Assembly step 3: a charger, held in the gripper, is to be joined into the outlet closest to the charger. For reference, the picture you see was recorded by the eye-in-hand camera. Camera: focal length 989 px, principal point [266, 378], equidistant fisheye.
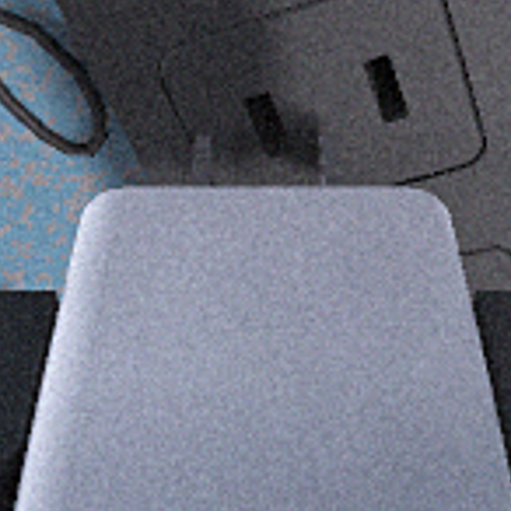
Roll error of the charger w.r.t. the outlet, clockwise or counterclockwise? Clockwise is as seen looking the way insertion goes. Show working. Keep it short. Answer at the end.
Across its tip, its midline runs from [197, 159] to [334, 159]
Matched to the outlet, that would run from [202, 179] to [331, 139]
So it's rolled about 20° clockwise
Answer: clockwise
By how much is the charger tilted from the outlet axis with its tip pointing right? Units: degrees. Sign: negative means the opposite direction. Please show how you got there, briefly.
Tip at [265, 159]
30 mm back along its center line: [265, 356]
If it were straight, that would be at [265, 356]
The difference has a component of 0.1 px right
At about 12.49 px/mm, that's 0.1 / 12.49 = 0.0 mm
Its rear end leans asin(0.0 / 30) = 0° that way
Answer: 0
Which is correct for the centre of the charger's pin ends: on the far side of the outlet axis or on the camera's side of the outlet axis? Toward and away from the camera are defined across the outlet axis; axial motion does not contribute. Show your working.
Tip at [265, 159], outlet at [326, 107]
Gap along the axis ≈ 1.5 mm
Pushed straight in, it lands at [265, 151]
Its miss has a component of 41.4 px away from the camera
Scale that way ≈ 8.32 px/mm
Offset = 41.4 / 8.32 = 5.0 mm
Answer: far side
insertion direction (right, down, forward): [0.00, -0.70, 0.72]
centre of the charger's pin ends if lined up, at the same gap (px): [327, 114]
